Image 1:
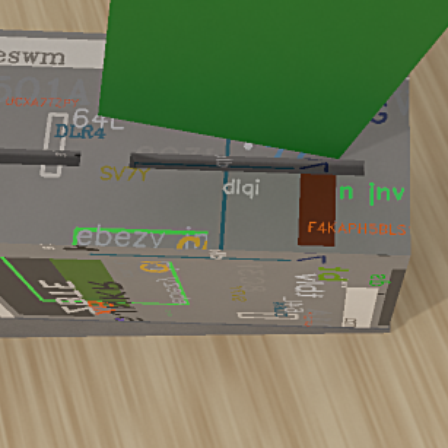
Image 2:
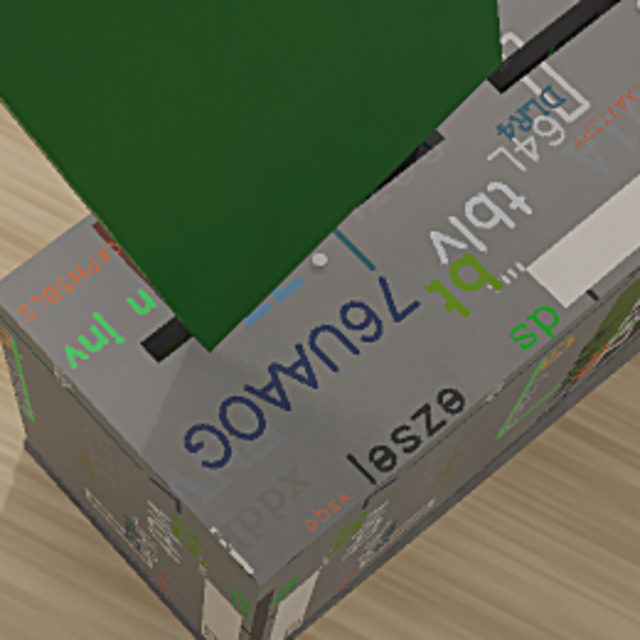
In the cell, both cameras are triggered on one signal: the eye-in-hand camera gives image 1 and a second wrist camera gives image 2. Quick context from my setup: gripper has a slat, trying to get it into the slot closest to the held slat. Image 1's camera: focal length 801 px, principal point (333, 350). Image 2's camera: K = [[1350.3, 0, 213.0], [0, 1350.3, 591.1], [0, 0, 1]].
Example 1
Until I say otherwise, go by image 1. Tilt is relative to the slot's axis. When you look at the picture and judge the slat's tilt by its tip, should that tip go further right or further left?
The tip should go further right.
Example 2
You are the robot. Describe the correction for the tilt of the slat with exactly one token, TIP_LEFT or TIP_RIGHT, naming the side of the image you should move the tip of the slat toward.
TIP_RIGHT
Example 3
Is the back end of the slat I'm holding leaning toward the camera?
Yes.
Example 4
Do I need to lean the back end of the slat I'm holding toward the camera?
No.
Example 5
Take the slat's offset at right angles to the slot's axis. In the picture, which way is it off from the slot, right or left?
left
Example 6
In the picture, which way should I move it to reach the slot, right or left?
right
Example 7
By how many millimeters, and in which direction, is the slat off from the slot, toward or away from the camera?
4.4 mm away from the camera
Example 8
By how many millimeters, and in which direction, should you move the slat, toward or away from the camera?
4.4 mm toward the camera
